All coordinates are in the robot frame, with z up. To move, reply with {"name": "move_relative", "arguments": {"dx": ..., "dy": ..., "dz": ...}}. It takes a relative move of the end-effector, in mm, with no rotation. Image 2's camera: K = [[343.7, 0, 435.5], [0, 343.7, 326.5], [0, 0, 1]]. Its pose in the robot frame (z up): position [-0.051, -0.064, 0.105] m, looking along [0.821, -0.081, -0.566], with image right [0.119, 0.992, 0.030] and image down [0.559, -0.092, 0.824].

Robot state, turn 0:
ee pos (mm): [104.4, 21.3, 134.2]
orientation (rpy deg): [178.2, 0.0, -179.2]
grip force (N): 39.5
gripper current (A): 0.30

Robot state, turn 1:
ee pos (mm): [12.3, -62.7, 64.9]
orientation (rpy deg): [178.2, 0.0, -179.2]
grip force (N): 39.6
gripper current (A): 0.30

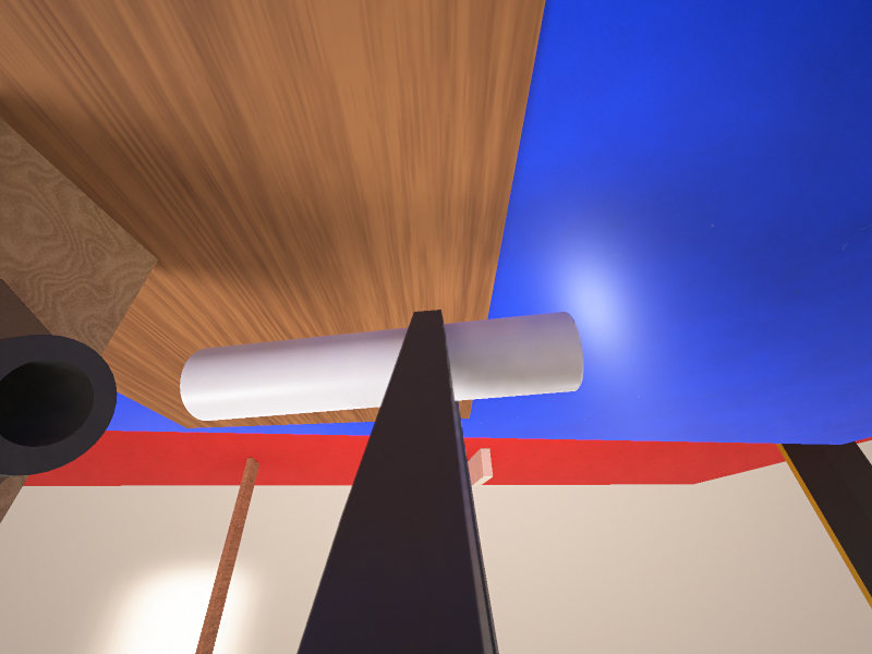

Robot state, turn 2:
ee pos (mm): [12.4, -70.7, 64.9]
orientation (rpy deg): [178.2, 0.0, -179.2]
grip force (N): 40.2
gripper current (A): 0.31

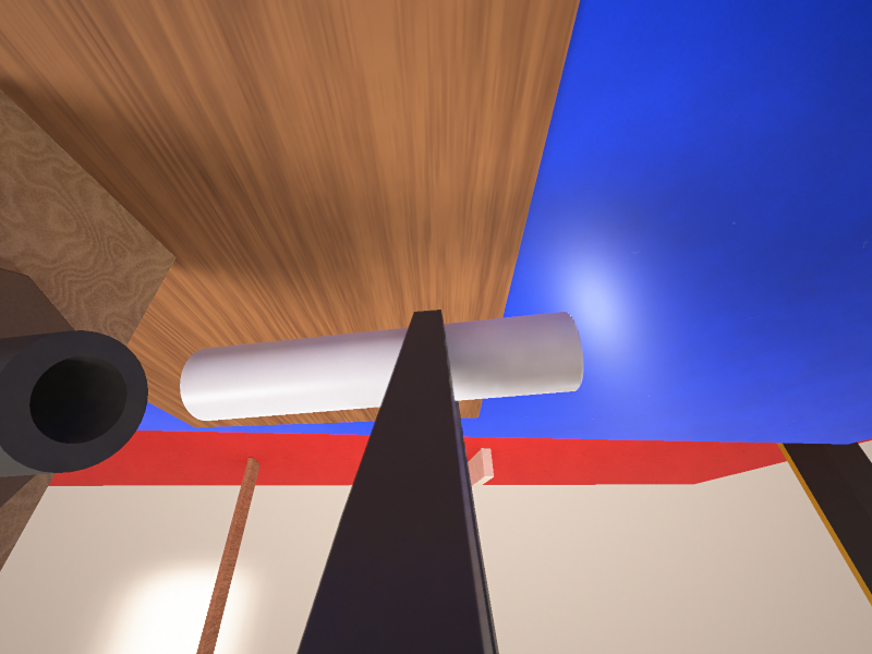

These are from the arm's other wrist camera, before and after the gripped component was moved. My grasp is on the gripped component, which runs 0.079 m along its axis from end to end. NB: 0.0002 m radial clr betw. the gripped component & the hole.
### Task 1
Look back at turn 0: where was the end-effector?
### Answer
[104.4, 21.3, 134.2]
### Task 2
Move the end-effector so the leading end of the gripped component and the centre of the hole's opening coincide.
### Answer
{"name": "move_relative", "arguments": {"dx": -10.1, "dy": -16.4, "dz": 6.4}}
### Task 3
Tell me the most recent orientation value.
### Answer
[178.2, 0.0, -179.2]
